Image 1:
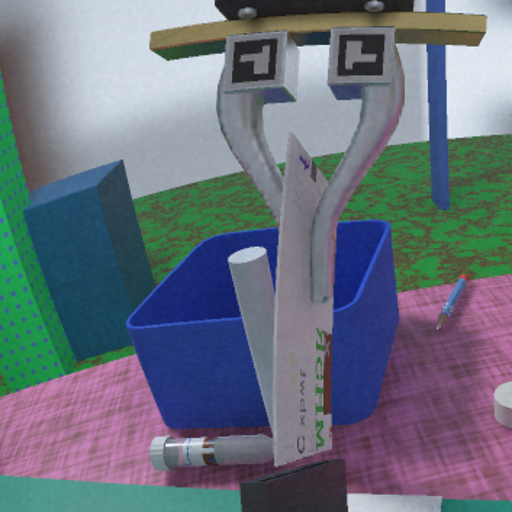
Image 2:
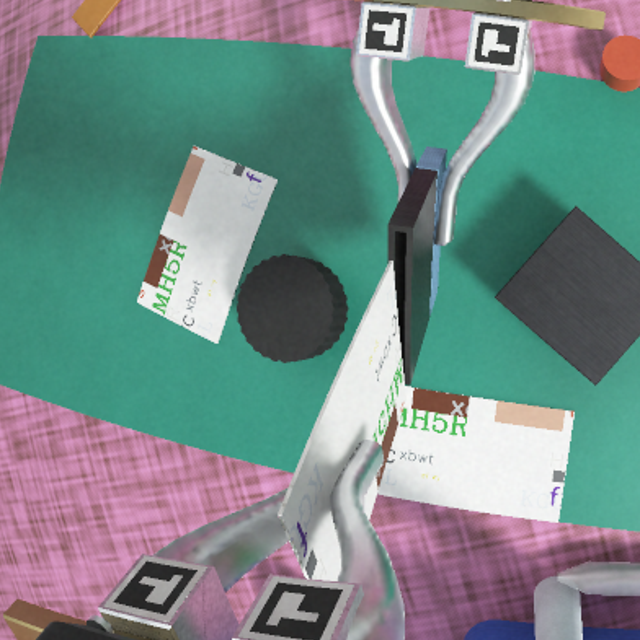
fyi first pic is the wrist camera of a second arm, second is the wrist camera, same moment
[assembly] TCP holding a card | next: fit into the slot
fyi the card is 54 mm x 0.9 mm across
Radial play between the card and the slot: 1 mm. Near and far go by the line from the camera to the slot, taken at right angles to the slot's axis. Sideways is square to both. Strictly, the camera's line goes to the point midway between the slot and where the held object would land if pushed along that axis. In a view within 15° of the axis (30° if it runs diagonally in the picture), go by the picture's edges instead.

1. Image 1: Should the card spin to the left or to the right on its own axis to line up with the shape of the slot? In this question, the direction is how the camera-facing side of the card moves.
Left
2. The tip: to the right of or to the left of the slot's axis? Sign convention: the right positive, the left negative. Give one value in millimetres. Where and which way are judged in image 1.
2
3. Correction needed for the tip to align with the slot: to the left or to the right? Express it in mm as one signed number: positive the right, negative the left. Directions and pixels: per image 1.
-2
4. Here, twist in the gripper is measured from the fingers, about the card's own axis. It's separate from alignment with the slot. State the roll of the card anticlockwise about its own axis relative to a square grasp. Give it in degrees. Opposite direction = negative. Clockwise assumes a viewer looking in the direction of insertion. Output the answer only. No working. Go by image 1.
-8
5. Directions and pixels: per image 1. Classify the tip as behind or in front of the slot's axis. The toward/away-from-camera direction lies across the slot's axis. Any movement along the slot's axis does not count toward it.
Behind
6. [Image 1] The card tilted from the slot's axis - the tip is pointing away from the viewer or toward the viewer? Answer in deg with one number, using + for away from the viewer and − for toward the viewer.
1
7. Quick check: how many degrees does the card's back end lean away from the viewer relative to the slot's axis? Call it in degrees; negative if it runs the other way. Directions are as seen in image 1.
-1
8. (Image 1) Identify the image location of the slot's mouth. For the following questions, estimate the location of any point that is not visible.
[300, 469]
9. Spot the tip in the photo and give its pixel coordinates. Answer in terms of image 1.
[307, 456]
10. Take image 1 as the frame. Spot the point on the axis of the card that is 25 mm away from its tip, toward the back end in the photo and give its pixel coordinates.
[306, 369]
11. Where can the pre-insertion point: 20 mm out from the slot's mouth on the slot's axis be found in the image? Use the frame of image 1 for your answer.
[297, 396]
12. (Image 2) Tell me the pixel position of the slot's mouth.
[399, 312]
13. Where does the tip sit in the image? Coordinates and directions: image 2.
[398, 335]
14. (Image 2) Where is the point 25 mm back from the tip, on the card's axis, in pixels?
[376, 392]
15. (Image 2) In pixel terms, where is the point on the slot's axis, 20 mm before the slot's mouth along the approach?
[383, 356]
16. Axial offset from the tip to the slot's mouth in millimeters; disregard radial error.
3 mm
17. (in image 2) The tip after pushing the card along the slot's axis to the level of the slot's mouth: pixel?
[400, 329]
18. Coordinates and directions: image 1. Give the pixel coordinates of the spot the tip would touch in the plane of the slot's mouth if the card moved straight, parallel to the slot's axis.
[307, 466]
